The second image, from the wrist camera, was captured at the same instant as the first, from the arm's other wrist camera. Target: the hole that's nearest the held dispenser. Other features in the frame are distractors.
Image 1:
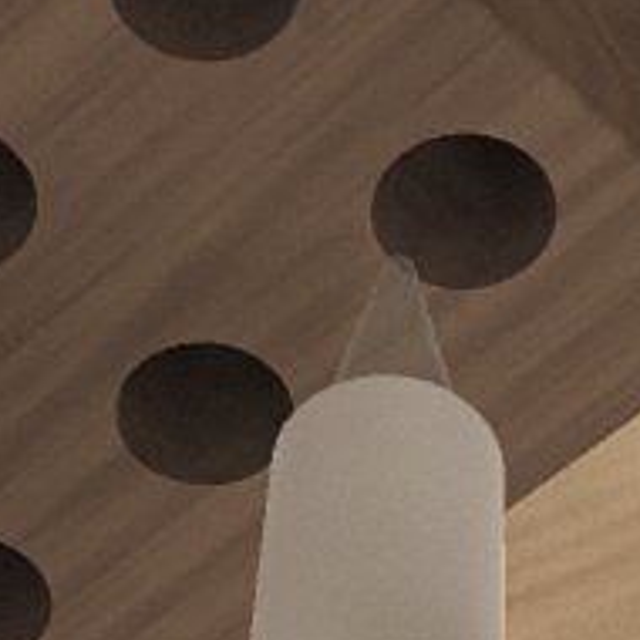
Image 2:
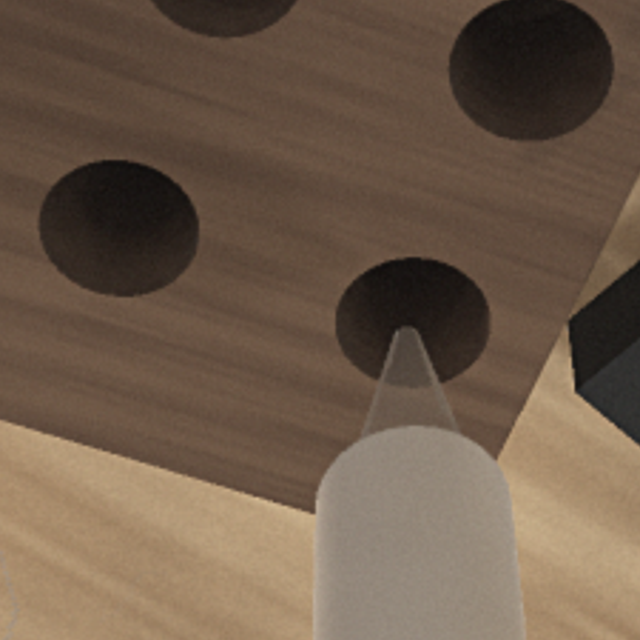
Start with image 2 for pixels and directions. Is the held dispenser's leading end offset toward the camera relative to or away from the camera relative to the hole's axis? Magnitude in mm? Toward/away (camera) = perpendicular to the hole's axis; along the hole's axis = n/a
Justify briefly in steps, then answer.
Image 2: tip at (406, 337), hole at (413, 323)
Image 1: tip at (399, 267), hole at (464, 212)
Let g be the gap along the axis, d the offset away from image 2's camera, and s the offset to the right in image 2
s ≈ -0.5 mm
In image 2 it looks 1.1 mm out along the axis: 0.56 g + 0.83 d = 1.1
In image 1 it looks -4.6 mm across the axis (right is positive): 0.88 d + 0.48 s = -4.6
Solving: g = 9.3 mm, d = -5.0 mm
Final answer: Toward, 5.0 mm
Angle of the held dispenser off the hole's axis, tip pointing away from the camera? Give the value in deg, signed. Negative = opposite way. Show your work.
If it were straight, the held dispenser would be seen about 35° from end-on
It's seen about 32° from end-on
Its back end leans 35 - 32 = 3° toward the camera, so its tip points away from the camera
Final answer: 3
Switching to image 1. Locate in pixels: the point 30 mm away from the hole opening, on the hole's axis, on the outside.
(477, 483)
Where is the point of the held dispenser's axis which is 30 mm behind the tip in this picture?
(383, 546)
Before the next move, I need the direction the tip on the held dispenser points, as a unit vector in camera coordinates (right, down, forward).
[0.03, -0.42, 0.91]
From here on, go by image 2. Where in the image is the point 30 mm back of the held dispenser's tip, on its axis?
(416, 571)
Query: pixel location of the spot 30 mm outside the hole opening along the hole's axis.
(414, 556)
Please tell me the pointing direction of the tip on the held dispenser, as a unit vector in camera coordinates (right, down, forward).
[-0.05, -0.41, 0.91]
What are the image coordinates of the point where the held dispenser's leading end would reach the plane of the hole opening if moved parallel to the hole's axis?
(406, 274)
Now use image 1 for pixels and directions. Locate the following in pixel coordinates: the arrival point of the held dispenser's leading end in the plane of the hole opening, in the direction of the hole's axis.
(398, 193)
